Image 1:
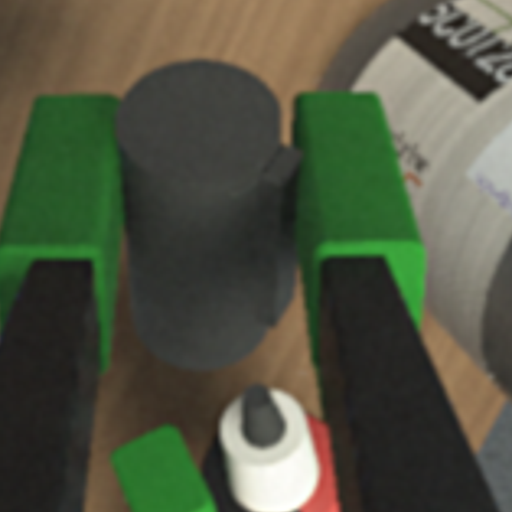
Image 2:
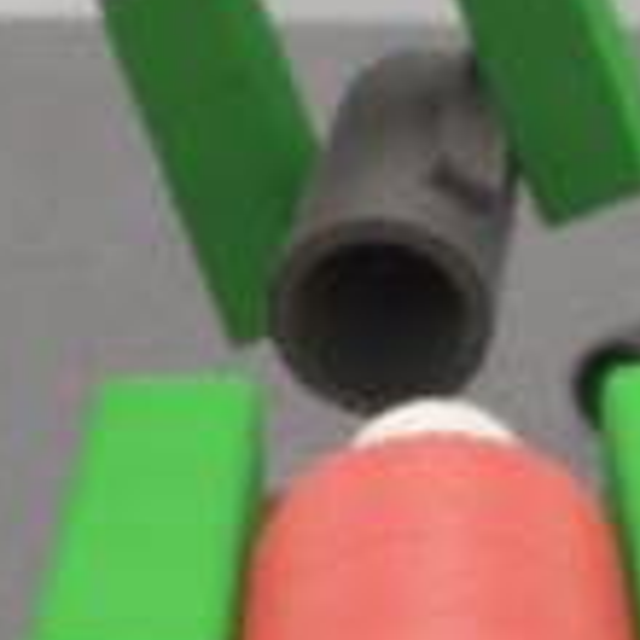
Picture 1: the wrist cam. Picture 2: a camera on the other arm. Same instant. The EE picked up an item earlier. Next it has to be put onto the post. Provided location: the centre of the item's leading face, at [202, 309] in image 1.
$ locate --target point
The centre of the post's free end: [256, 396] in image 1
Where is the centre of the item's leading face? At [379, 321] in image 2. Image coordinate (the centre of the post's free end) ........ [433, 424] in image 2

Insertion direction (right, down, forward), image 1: [0.13, 0.69, 0.71]
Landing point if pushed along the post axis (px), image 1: [224, 397]
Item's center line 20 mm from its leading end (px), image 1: [200, 199]
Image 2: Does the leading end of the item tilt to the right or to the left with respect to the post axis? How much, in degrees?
7° left
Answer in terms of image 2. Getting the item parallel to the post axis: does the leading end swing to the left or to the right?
Right
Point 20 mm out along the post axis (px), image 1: [236, 305]
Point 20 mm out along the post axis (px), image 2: [430, 294]
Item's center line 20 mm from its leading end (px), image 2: [412, 202]
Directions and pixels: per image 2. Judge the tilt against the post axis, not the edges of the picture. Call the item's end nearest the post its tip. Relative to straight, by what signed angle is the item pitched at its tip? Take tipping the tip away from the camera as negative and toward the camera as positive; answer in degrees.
-3°
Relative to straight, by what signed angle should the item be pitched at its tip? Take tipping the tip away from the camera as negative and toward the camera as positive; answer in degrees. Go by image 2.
+3°
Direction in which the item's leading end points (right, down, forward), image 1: [0.00, 0.70, 0.71]
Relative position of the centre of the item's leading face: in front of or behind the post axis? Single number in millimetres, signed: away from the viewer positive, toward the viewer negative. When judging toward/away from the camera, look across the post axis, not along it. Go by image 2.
1.9
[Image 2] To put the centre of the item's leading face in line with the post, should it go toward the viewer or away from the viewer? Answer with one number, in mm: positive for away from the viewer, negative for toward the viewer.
-1.9
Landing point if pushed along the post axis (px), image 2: [376, 451]
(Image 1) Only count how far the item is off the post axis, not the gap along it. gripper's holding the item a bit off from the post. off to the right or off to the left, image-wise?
to the left
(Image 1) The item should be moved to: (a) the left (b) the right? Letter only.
b
